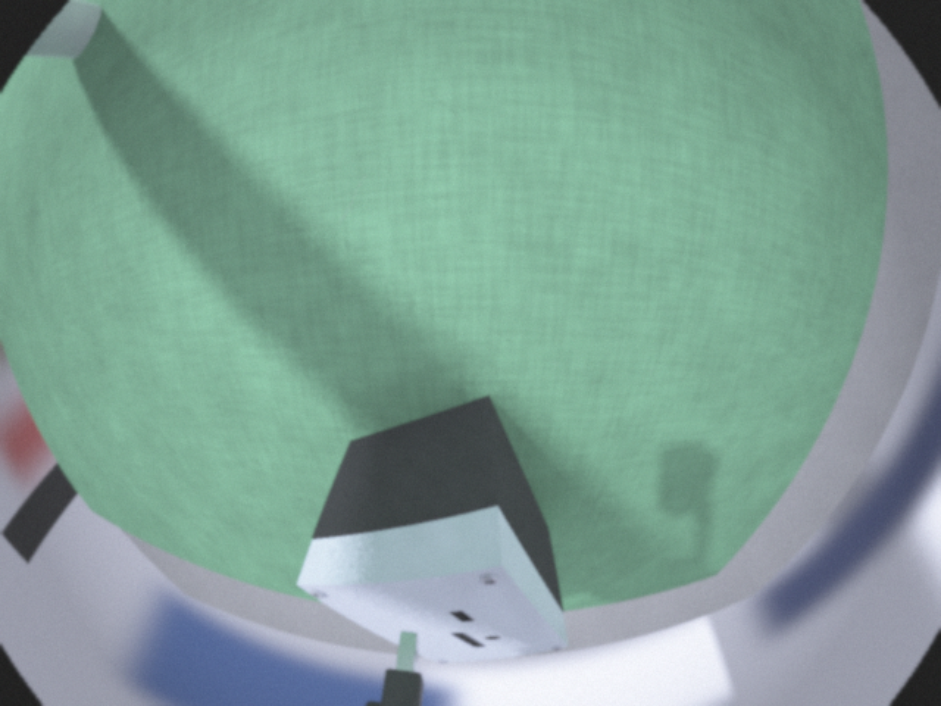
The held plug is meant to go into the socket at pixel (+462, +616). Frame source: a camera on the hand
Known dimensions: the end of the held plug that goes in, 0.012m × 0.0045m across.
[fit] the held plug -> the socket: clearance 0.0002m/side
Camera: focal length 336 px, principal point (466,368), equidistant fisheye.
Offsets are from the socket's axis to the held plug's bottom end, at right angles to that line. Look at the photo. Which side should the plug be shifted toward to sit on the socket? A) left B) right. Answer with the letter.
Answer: B
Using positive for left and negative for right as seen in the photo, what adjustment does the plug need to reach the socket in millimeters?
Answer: -15.7 mm
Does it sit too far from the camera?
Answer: No.
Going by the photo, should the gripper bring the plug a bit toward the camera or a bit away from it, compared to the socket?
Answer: A bit away from the camera, 26.1 mm.
